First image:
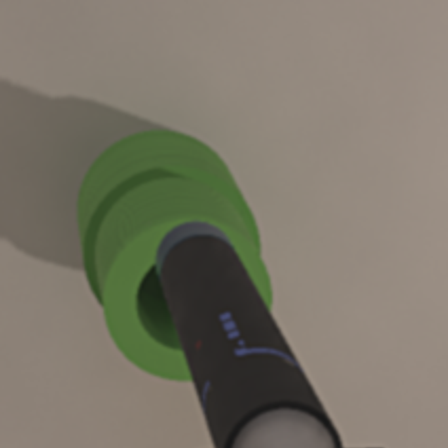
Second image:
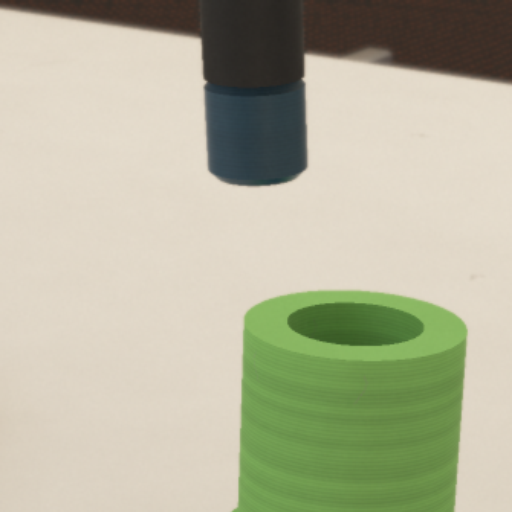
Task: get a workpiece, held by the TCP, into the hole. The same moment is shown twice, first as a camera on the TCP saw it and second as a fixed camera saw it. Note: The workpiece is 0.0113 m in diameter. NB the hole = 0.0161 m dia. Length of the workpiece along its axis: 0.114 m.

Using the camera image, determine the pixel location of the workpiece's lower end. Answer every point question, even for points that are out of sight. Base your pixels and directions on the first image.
[194, 258]
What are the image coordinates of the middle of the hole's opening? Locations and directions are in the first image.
[188, 301]
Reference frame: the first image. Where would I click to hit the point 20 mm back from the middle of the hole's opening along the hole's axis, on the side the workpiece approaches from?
[202, 343]
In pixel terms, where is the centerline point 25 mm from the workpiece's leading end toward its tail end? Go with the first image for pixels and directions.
[212, 299]
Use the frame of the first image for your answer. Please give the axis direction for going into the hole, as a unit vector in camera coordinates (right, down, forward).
[-0.11, -0.27, 0.96]
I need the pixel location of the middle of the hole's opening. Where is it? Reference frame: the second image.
[355, 323]
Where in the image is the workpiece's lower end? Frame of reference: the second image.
[258, 175]
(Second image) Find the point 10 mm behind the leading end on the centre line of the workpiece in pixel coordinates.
[254, 88]
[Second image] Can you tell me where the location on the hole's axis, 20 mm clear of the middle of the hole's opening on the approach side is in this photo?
[364, 156]
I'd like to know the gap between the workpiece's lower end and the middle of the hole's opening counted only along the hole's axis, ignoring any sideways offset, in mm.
17.6
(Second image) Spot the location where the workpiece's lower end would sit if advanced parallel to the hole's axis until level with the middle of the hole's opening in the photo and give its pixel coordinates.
[253, 322]
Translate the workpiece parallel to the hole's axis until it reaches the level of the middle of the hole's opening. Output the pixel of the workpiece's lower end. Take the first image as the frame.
[182, 226]
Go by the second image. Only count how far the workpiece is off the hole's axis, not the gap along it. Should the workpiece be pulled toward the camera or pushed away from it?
pushed
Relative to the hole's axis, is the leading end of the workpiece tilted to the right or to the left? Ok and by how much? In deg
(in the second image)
4 degrees right
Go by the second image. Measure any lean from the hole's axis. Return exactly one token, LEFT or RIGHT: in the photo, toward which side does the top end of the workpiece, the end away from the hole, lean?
LEFT
